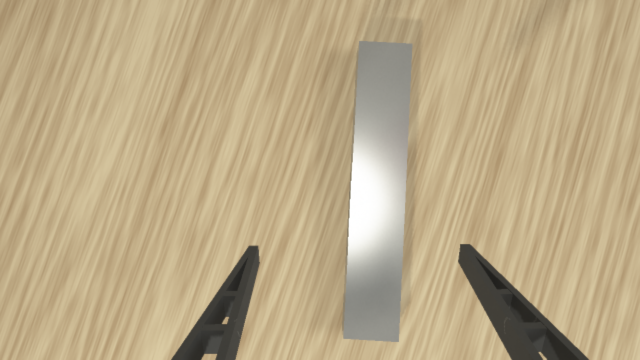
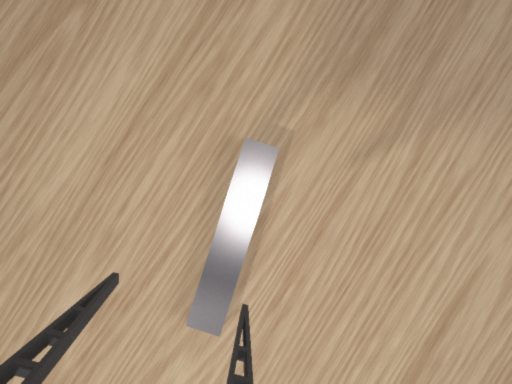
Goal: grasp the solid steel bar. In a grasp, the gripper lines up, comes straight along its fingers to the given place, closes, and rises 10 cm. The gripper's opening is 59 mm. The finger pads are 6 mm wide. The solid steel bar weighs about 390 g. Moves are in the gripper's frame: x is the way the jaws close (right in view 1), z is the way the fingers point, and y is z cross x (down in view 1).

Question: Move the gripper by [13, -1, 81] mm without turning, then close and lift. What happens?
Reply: It's held firmly, and lifts cleanly.
